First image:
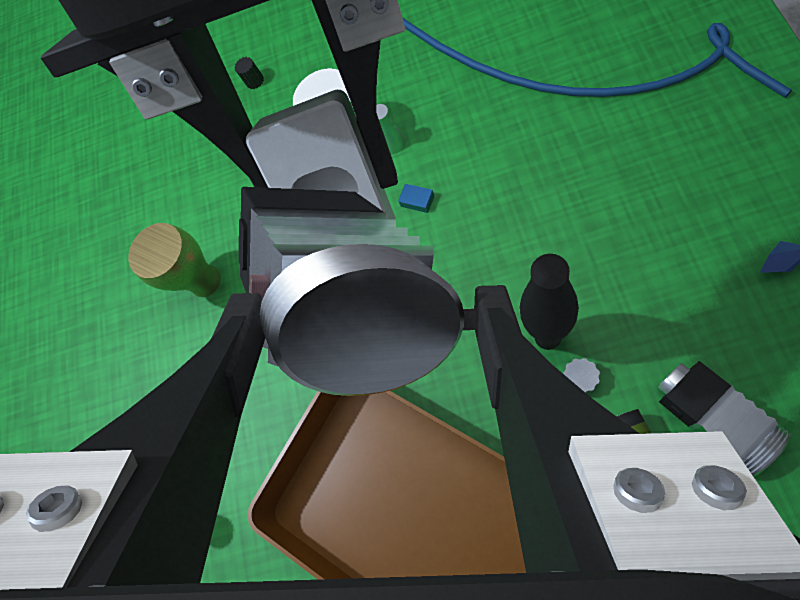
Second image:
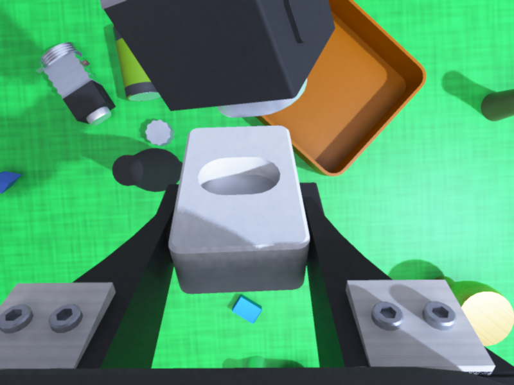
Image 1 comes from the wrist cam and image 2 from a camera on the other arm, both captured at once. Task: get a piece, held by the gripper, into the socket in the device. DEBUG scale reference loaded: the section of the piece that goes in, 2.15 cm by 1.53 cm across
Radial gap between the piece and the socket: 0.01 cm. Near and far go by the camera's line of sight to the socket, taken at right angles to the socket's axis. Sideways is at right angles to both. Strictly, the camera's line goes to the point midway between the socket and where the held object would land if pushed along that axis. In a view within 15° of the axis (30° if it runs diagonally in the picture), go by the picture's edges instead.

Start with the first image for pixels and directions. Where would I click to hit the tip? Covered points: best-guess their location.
x=294, y=228
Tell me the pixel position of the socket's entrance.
x=324, y=194
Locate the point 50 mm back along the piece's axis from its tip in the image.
x=343, y=293
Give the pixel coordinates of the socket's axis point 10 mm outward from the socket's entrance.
x=320, y=206
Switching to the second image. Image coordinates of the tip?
x=262, y=95
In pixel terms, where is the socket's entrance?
x=239, y=174
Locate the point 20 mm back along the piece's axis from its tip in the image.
x=221, y=5
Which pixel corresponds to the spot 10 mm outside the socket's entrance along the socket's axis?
x=237, y=143
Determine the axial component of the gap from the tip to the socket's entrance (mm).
23.2 mm
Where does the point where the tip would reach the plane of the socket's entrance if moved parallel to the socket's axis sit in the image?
x=262, y=177
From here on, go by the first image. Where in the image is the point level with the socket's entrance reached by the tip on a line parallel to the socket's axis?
x=305, y=197
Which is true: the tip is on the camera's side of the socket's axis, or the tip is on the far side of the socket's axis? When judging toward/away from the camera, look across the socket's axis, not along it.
far side
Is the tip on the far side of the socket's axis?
yes
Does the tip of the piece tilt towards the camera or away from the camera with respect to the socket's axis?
away
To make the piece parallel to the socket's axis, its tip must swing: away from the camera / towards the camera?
towards
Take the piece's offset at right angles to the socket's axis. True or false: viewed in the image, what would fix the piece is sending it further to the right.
True
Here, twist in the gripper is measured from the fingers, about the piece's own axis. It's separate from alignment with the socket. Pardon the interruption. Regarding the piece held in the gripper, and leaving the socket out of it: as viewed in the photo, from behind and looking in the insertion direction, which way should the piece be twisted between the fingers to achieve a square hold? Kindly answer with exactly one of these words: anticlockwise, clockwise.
anticlockwise
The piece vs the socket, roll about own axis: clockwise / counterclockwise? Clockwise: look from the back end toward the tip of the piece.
clockwise
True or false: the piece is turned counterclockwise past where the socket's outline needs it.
False
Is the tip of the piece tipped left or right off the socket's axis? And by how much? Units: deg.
left, 16 deg
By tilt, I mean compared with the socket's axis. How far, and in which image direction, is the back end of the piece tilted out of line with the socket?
16° to the right
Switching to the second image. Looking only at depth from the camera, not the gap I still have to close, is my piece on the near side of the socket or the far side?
It's on the near side.
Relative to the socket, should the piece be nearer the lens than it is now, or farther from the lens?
Farther
